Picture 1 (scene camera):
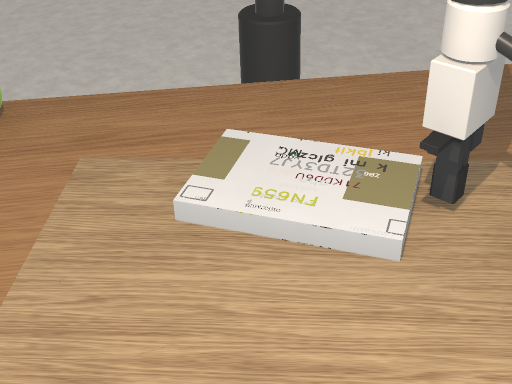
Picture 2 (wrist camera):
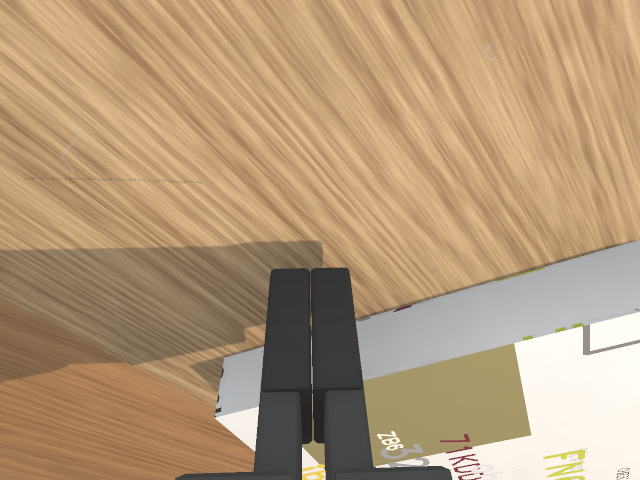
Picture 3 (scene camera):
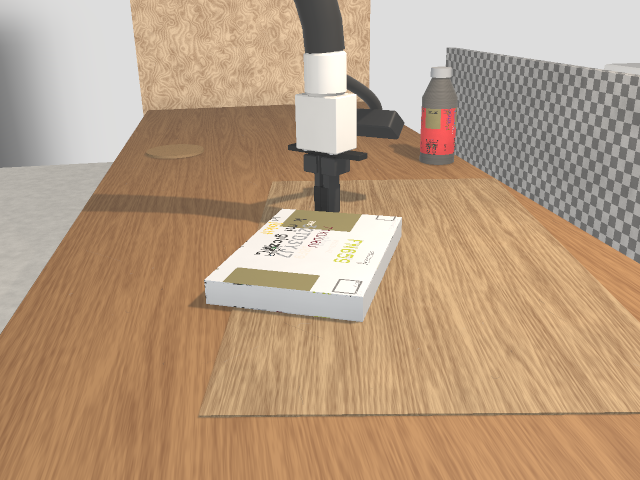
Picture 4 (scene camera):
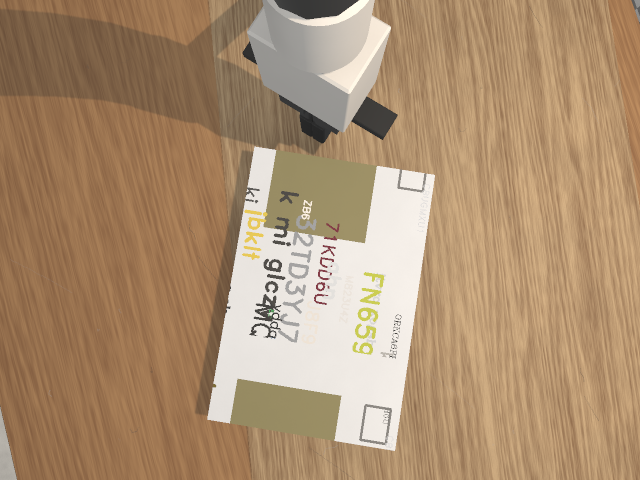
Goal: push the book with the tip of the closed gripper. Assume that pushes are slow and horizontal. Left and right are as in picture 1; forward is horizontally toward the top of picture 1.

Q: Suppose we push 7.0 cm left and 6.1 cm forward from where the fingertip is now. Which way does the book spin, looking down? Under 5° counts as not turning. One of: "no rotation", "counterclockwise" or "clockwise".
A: counterclockwise
